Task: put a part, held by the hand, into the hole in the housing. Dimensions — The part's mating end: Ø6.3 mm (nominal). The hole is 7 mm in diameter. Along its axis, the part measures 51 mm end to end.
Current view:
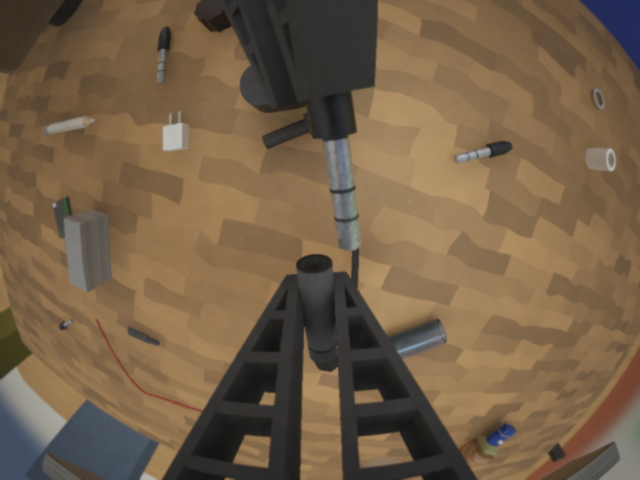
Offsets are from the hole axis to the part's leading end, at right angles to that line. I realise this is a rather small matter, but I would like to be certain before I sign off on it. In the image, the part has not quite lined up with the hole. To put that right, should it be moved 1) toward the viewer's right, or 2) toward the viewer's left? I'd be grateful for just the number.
2
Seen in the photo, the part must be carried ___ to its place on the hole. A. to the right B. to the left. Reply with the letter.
B
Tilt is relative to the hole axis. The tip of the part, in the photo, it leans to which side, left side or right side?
right
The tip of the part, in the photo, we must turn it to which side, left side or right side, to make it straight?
left
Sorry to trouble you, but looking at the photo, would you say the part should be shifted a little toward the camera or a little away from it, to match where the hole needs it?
toward
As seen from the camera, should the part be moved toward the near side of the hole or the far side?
near
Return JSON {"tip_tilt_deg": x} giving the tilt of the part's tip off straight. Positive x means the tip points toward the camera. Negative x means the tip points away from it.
{"tip_tilt_deg": -3}
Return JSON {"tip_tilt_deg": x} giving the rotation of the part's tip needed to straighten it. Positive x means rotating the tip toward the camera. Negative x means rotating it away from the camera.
{"tip_tilt_deg": 3}
